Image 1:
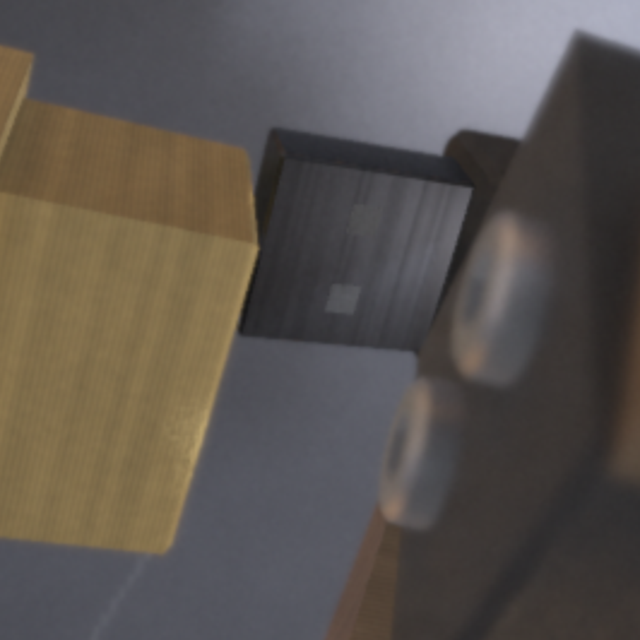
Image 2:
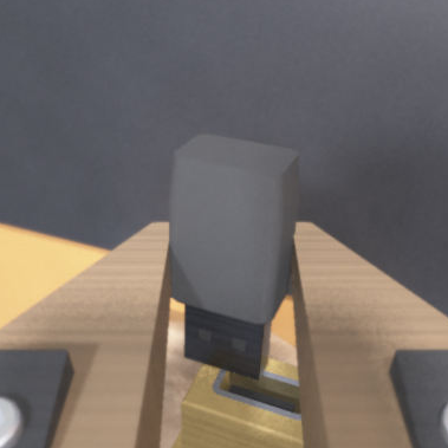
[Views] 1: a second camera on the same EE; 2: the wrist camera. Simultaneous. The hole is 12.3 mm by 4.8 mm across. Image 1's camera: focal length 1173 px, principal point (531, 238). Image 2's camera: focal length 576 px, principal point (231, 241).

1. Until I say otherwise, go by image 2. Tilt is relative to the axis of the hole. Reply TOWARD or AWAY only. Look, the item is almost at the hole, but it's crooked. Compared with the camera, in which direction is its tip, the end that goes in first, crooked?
TOWARD
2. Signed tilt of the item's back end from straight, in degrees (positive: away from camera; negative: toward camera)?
+6°
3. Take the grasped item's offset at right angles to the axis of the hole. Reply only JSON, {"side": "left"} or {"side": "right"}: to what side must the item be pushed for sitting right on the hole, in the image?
{"side": "right"}
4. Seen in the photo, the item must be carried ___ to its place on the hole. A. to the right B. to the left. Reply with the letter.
A
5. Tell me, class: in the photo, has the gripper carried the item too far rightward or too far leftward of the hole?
It has carried it too far leftward.
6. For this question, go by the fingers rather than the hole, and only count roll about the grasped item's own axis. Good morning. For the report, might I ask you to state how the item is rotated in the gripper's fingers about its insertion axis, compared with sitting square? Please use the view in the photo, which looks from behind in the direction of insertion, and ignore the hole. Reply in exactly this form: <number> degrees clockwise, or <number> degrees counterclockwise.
21 degrees clockwise
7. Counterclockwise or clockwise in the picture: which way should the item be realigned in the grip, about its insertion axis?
counterclockwise
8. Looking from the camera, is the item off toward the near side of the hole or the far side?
Far side
